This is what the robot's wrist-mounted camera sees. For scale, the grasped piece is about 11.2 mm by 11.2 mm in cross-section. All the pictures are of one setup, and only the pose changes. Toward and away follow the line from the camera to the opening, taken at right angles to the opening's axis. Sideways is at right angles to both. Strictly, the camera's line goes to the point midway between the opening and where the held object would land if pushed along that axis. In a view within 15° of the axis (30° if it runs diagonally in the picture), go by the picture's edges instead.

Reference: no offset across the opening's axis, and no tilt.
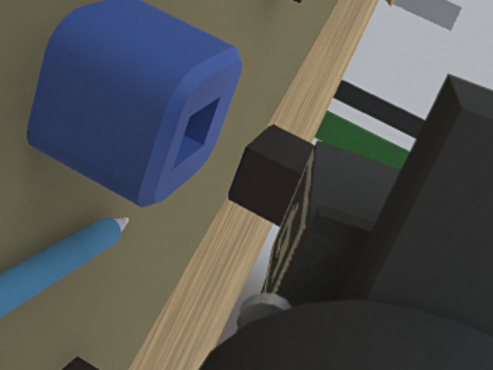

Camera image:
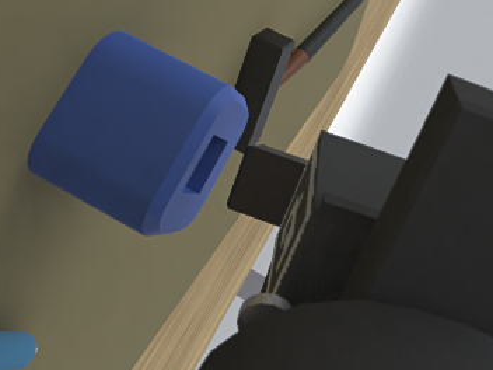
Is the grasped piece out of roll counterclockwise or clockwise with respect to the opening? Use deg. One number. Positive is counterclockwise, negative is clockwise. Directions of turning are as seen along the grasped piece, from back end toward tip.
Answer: 7
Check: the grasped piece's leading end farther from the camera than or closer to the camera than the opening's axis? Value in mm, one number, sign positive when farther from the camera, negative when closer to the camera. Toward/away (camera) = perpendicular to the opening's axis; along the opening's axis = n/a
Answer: -3.5
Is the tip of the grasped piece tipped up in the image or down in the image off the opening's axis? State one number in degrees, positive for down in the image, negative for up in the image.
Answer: 8
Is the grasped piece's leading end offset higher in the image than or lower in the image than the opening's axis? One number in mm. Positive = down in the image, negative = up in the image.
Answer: -1.8
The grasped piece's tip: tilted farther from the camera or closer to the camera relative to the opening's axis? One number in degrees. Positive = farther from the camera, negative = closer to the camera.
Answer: 0
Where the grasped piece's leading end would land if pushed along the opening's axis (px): (206, 154)

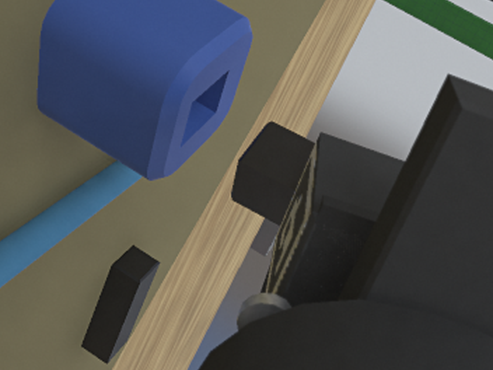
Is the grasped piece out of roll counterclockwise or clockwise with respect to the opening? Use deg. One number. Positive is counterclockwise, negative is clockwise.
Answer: 5
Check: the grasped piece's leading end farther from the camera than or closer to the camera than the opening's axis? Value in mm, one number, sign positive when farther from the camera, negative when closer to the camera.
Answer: 4.1
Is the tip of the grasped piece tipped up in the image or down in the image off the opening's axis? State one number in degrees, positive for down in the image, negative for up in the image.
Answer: 3
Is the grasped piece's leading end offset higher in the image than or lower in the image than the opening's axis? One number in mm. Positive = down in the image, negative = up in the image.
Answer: 3.6
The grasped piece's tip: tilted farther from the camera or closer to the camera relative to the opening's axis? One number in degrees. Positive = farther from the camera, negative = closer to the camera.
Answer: 2
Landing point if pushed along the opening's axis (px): (199, 128)

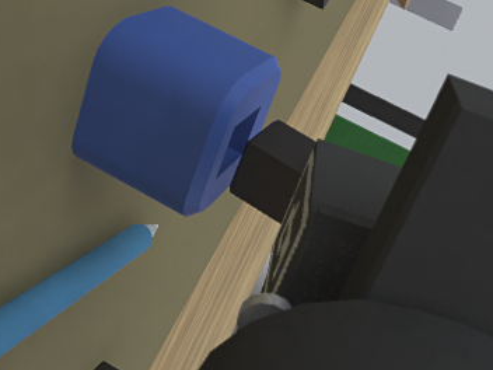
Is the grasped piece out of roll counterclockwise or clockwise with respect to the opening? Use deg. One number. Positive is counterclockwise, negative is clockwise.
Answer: 3
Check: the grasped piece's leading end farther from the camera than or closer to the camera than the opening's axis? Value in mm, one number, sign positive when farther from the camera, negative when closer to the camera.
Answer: -1.2
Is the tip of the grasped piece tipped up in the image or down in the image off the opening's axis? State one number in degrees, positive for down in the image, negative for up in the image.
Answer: -3
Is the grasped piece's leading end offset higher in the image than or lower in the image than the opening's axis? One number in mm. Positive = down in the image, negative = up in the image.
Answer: 0.7
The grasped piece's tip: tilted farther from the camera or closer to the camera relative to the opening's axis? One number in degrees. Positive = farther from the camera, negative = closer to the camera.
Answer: 2
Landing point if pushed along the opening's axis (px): (235, 144)

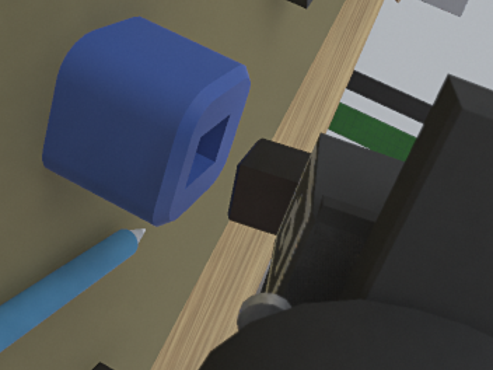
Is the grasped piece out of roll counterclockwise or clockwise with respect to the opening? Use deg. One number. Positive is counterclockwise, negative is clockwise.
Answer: -2
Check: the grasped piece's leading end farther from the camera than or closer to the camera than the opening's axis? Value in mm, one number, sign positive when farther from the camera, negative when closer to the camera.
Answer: -2.3
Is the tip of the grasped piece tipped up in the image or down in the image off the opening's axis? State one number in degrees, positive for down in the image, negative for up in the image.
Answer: 8
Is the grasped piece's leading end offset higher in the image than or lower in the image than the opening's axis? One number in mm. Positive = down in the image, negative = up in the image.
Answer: 1.4
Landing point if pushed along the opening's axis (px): (201, 155)
